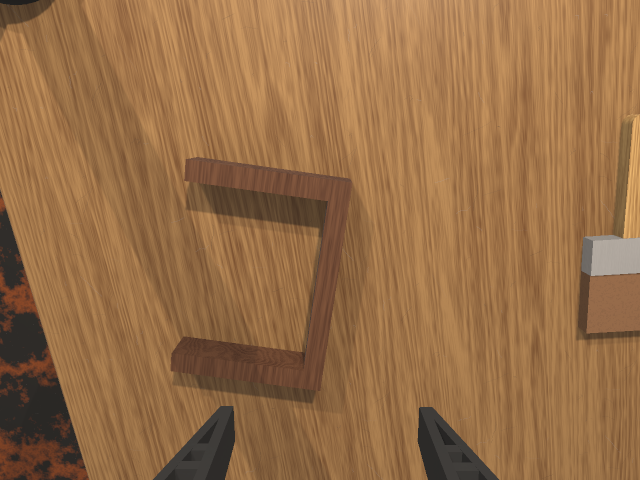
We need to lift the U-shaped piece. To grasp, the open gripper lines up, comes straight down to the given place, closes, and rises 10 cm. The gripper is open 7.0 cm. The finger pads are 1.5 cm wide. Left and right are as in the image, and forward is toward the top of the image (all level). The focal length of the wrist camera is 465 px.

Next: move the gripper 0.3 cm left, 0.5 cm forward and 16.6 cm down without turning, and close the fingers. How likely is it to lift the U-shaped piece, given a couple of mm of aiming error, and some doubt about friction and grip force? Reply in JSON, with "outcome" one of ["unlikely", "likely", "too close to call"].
{"outcome": "likely"}
